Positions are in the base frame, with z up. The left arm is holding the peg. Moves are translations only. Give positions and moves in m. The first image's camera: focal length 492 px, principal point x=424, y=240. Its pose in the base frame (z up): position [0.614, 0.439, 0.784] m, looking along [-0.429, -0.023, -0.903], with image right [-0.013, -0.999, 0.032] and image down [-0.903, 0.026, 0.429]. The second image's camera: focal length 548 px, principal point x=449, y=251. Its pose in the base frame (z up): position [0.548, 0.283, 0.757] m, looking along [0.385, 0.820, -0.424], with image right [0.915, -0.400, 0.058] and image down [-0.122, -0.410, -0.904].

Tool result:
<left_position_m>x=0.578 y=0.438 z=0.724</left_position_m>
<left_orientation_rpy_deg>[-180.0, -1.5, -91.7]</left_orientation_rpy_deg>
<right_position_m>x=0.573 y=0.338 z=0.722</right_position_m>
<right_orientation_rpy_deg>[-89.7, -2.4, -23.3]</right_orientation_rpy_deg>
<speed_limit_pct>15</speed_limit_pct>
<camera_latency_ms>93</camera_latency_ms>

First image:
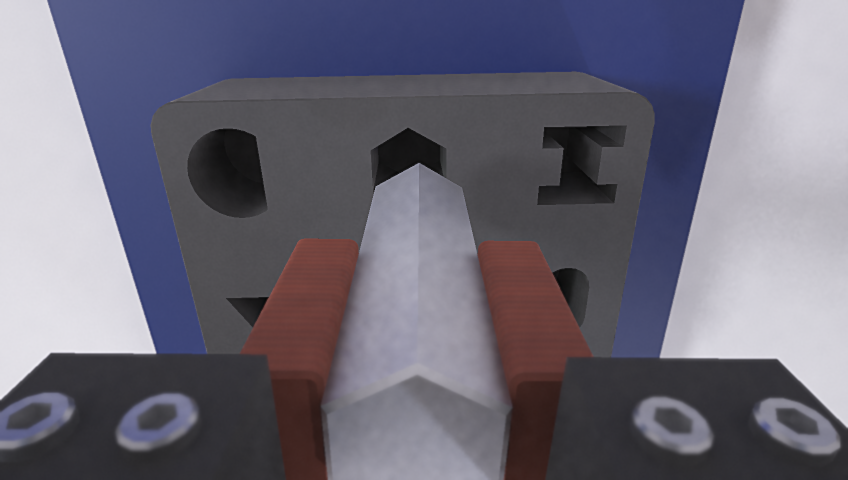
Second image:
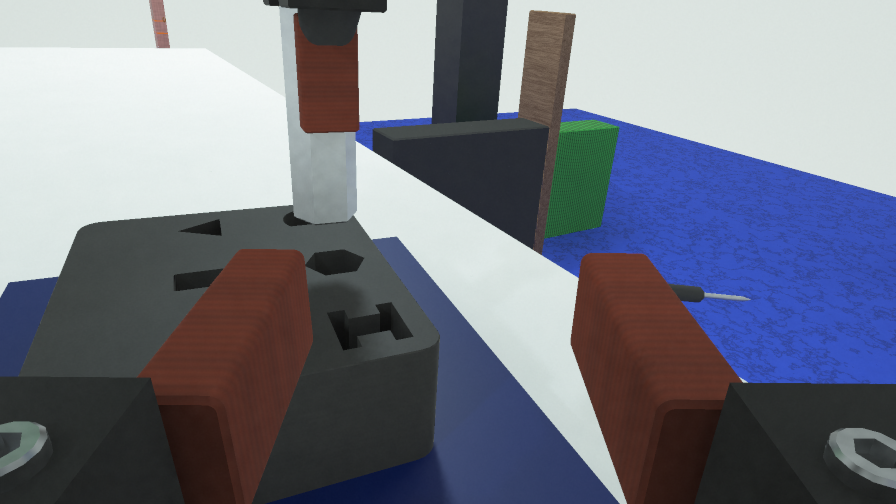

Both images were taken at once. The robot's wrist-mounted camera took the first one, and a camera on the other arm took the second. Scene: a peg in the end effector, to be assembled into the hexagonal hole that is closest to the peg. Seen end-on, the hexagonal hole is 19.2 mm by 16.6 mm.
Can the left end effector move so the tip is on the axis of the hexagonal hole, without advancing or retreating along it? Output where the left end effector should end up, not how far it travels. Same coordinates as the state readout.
x=0.581 y=0.440 z=0.724
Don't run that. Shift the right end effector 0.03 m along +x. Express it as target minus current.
x=0.030 y=0.000 z=0.000
